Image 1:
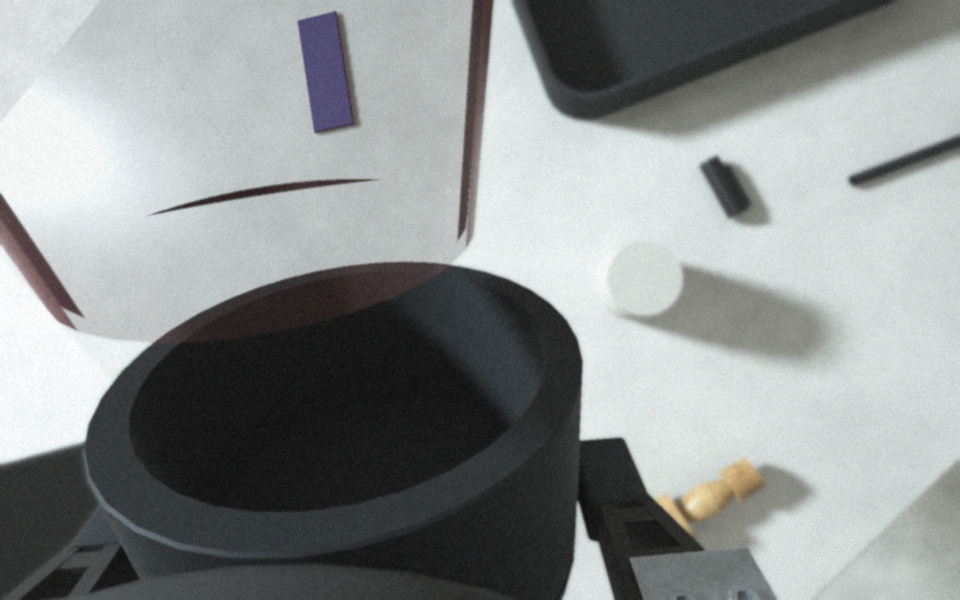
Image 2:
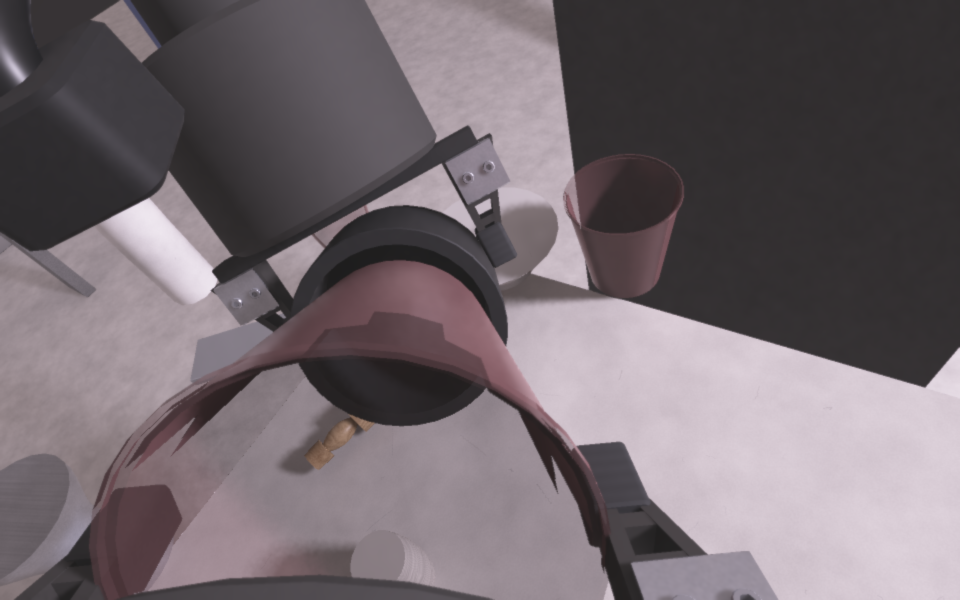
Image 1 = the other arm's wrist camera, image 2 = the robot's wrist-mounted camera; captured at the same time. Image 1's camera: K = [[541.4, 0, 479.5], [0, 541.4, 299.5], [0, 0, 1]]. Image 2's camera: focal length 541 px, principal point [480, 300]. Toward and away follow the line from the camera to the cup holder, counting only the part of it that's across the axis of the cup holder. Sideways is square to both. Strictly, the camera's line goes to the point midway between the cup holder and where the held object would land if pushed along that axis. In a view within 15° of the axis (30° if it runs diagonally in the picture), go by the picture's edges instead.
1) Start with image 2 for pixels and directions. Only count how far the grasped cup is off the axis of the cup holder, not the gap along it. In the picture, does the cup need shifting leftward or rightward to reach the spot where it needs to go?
It needs shifting leftward.
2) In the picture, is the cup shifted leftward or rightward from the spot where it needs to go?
It's shifted rightward.
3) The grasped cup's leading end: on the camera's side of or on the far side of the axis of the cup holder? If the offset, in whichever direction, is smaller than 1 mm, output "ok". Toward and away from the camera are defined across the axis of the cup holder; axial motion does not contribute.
camera's side
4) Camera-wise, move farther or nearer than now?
Farther
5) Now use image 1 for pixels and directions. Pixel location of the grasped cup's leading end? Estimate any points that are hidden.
[280, 237]
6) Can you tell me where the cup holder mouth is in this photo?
[350, 353]
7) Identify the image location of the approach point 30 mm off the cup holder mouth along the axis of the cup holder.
[313, 166]
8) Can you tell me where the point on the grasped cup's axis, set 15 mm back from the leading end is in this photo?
[252, 121]
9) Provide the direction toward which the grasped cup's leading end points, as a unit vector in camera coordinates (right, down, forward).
[0.05, 0.88, 0.47]
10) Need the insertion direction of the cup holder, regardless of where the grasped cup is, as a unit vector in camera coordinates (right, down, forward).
[0.05, 0.88, 0.47]
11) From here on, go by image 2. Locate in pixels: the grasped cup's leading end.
[402, 345]
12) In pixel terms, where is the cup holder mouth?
[400, 334]
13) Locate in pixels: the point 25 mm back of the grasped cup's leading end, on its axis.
[394, 388]
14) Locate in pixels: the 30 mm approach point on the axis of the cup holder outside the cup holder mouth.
[391, 377]
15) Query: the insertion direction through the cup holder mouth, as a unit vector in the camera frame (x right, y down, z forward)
[-0.06, -0.35, 0.93]
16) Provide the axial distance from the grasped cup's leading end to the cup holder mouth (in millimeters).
22
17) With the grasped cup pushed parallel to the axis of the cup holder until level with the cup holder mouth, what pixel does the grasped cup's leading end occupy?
[407, 317]
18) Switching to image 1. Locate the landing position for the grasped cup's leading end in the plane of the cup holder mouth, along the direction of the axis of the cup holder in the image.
[312, 371]
